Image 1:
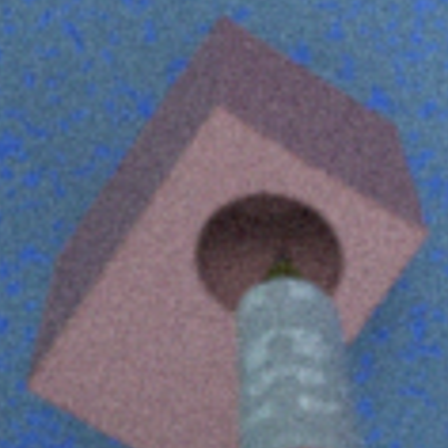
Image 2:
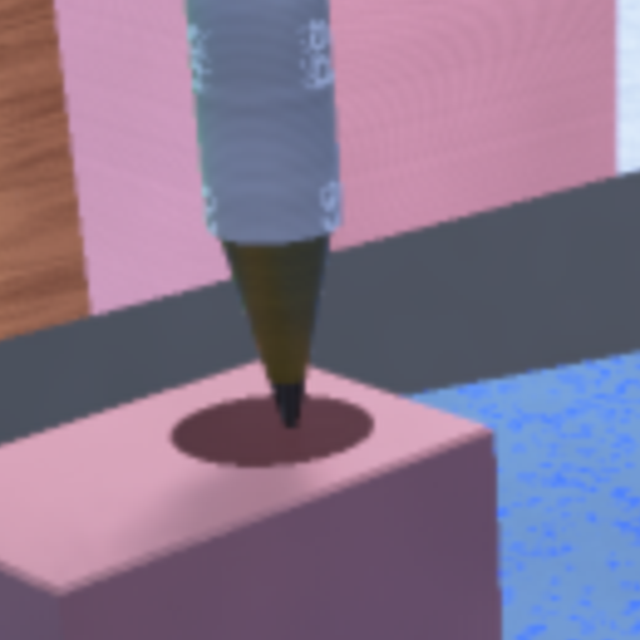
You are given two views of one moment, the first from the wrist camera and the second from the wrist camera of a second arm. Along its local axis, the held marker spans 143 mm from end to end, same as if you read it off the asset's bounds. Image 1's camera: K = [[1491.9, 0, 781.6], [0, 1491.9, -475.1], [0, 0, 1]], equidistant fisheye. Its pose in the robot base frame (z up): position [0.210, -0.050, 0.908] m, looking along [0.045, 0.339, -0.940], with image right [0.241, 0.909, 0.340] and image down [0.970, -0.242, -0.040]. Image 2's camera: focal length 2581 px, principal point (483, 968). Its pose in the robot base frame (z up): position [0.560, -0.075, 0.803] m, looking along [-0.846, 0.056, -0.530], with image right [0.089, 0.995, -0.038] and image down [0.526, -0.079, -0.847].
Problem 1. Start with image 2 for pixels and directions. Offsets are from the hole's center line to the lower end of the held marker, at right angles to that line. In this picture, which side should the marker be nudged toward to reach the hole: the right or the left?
It should be nudged toward the left.
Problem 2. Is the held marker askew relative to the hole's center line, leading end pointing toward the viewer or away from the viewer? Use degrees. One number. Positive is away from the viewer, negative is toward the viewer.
0
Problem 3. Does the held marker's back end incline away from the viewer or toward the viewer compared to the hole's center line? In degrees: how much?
0°
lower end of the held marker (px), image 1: (282, 257)
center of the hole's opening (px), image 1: (269, 260)
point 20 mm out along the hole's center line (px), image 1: (273, 324)
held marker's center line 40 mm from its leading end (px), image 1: (295, 397)
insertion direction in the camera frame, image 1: [-0.34, 0.04, 0.94]
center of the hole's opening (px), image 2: (272, 429)
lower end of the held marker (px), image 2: (291, 426)
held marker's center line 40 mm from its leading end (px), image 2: (259, 29)
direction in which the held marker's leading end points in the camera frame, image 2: [0.04, 0.85, 0.53]
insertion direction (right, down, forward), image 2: [0.04, 0.85, 0.53]
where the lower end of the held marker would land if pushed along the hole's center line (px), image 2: (291, 428)
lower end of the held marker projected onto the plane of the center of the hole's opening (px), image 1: (282, 256)
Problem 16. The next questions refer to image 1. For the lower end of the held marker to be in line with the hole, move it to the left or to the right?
left
